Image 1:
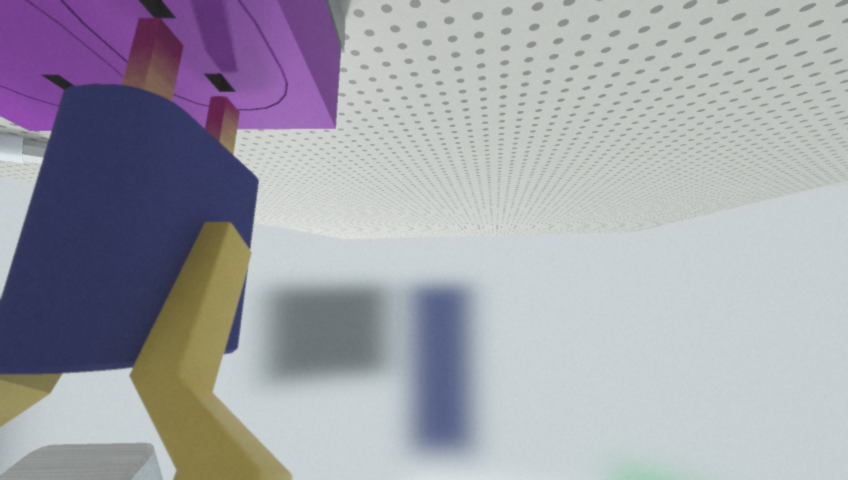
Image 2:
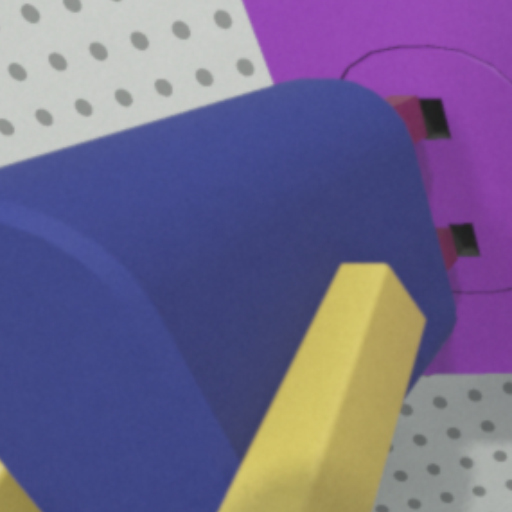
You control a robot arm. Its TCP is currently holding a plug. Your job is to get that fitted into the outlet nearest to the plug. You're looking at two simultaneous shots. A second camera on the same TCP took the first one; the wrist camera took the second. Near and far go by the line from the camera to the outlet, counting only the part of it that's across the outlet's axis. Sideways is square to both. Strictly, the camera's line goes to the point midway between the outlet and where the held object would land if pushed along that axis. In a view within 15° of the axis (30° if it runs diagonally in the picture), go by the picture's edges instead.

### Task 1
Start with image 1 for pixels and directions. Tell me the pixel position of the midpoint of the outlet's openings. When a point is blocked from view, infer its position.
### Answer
[191, 48]

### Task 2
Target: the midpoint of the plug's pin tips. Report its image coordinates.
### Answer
[198, 71]

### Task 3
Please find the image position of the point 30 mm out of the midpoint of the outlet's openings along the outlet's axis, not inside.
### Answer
[166, 171]

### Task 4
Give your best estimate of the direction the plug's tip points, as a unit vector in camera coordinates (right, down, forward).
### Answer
[0.00, -0.97, 0.25]

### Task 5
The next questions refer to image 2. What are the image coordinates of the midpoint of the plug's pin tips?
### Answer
[428, 182]

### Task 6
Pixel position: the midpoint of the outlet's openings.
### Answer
[449, 182]

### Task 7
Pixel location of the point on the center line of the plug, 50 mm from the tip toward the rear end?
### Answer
[203, 358]

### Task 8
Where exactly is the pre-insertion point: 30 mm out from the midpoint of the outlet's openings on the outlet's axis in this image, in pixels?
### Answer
[359, 259]

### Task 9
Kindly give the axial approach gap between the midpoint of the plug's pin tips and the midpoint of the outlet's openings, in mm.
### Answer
4.6 mm

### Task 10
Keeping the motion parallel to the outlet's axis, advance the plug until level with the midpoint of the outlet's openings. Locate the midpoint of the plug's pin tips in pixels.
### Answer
[439, 173]

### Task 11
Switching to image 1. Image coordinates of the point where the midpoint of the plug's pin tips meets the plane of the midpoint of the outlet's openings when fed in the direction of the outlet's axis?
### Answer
[202, 54]

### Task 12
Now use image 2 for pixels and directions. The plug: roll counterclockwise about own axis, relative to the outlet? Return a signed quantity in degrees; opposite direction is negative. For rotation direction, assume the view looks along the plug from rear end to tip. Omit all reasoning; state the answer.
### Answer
-1

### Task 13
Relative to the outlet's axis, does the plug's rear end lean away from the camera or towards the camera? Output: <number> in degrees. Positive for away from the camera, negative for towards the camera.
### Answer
0

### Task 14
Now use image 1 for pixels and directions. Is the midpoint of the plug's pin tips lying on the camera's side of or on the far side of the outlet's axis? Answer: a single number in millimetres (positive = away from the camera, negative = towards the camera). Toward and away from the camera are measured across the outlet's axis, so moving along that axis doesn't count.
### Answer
0.5
